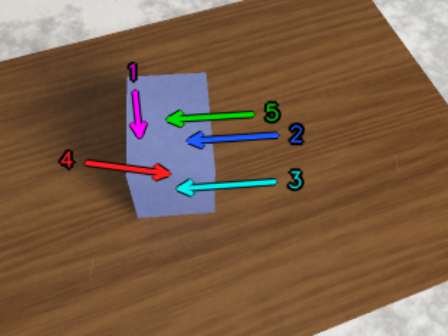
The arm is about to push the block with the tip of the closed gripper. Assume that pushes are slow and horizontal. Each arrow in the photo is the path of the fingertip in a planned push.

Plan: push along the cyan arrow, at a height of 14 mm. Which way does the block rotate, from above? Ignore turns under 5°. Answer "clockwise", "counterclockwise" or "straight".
clockwise
